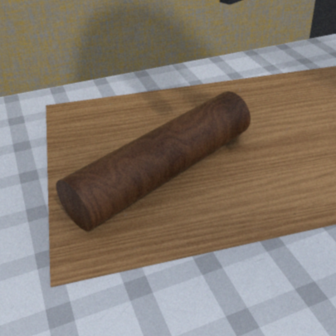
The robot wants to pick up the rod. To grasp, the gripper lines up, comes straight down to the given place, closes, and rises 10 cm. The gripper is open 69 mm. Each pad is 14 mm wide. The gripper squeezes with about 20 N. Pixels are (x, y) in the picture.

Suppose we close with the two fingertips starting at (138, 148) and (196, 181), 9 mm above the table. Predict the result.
It's held firmly, and lifts cleanly.
